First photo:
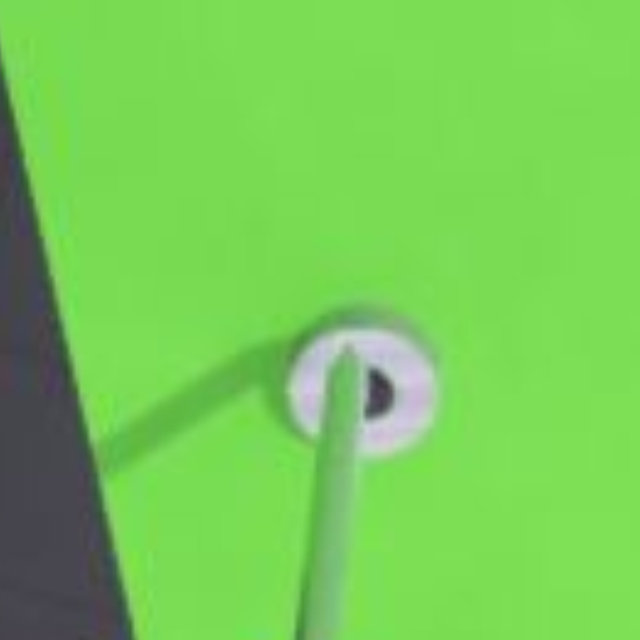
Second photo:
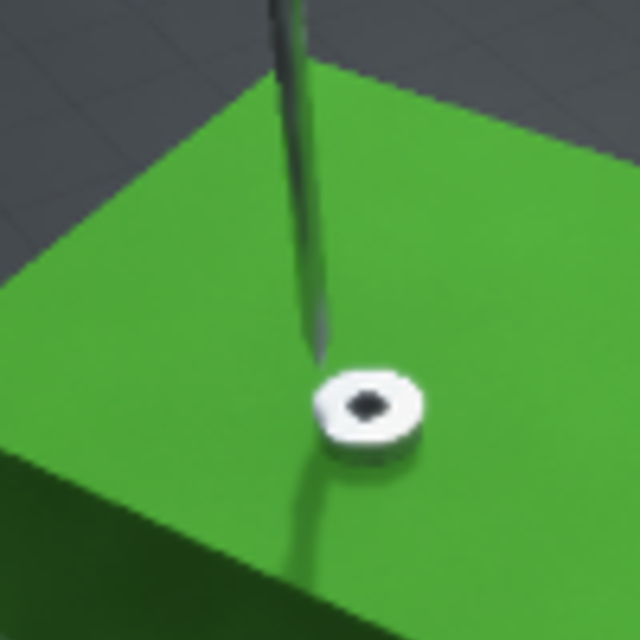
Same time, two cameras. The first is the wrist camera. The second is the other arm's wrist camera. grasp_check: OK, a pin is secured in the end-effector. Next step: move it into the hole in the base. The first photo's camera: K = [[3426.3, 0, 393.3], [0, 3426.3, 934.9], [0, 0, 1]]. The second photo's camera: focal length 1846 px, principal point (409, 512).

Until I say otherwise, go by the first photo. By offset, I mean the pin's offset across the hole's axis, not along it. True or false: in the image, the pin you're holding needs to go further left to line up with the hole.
False
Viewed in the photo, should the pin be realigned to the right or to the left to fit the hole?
Right
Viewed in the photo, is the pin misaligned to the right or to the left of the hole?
Left
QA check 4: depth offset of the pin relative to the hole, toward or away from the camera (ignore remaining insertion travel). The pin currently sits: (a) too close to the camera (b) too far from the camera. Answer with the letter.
a
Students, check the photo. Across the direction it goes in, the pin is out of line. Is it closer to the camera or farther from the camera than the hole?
Closer
